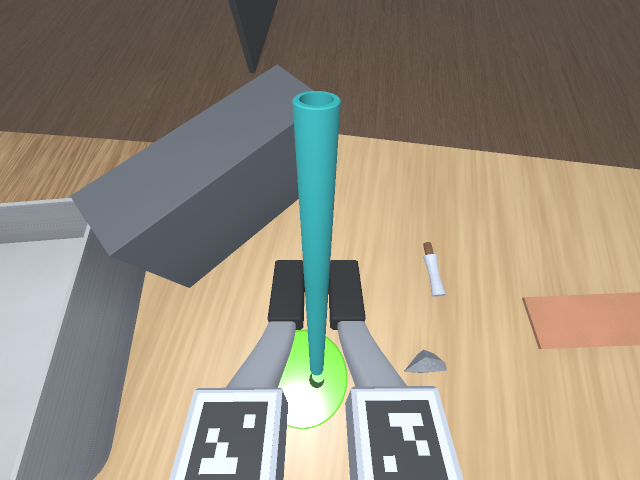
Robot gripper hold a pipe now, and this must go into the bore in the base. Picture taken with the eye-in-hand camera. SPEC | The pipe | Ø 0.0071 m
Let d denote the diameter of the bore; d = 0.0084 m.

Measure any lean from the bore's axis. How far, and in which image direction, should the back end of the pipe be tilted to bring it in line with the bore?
2° to the left

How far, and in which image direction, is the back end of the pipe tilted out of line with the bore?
2° to the right

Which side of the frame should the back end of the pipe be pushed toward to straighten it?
Left

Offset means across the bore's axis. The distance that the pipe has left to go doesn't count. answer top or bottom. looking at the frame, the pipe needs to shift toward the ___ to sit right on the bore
bottom

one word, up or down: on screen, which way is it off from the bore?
up

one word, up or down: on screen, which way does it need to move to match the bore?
down

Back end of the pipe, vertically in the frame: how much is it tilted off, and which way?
20°, up
